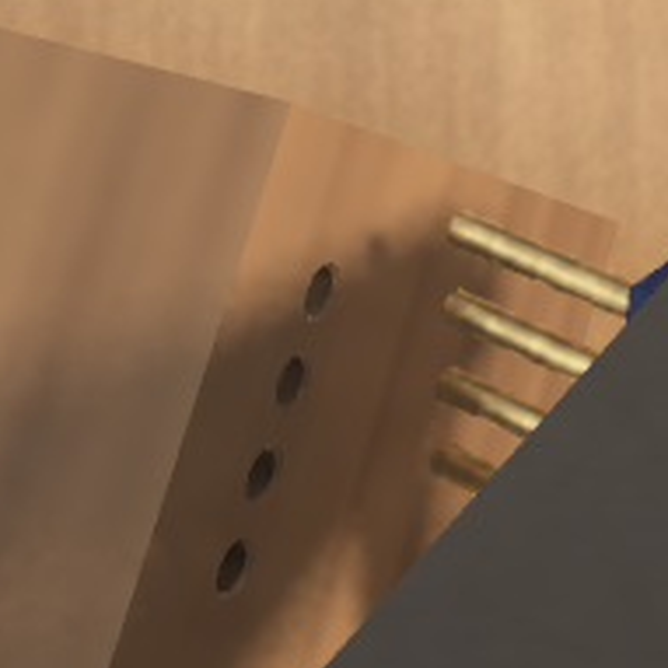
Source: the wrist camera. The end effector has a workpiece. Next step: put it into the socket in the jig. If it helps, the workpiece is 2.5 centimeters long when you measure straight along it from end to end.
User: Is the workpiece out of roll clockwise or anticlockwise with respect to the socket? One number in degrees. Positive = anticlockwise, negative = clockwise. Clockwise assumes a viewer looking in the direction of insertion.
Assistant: 33
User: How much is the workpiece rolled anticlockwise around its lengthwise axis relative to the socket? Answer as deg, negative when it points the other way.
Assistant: 33
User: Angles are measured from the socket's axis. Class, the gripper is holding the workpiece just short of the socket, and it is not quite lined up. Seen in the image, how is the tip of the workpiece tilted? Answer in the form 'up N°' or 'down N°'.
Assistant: up 7°
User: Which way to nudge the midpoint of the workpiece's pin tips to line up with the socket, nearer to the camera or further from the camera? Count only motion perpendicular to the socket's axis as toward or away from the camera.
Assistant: Nearer
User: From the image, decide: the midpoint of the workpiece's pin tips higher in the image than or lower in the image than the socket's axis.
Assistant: Higher
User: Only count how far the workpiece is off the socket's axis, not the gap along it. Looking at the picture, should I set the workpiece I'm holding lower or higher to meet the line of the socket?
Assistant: lower
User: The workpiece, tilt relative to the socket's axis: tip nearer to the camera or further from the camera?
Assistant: Further
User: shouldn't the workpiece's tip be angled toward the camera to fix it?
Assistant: yes
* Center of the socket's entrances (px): (279, 429)
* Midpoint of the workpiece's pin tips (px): (449, 344)
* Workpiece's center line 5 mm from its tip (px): (554, 392)
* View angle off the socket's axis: 61 deg
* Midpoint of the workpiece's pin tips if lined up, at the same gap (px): (370, 456)
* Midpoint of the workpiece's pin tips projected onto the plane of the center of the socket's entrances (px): (361, 319)
